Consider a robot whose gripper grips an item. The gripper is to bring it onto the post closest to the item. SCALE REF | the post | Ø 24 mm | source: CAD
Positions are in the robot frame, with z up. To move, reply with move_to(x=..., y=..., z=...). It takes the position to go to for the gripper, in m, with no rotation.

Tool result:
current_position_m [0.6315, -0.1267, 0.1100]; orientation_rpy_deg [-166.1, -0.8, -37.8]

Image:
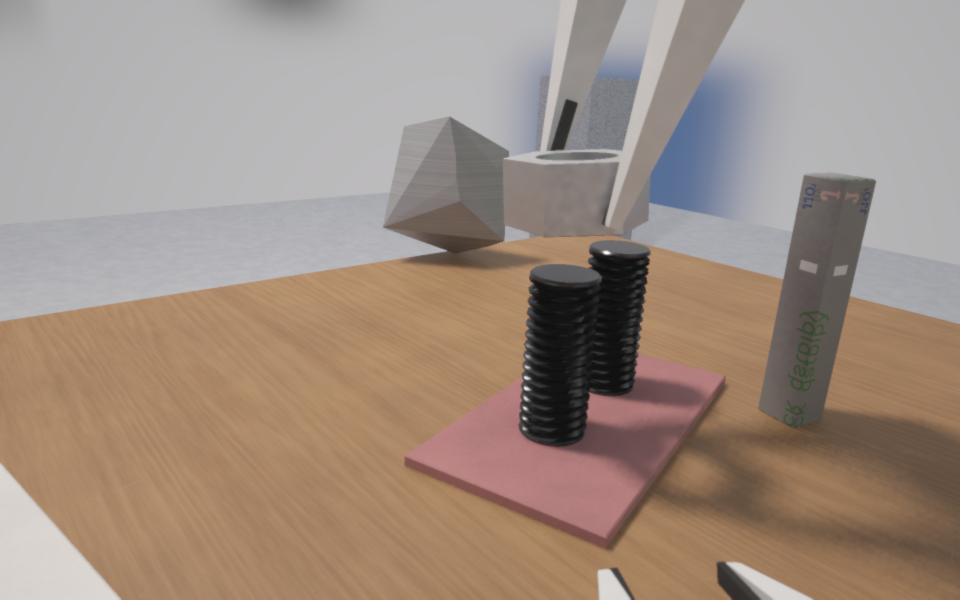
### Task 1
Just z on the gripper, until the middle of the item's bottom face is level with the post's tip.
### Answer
move_to(x=0.6315, y=-0.1267, z=0.0929)
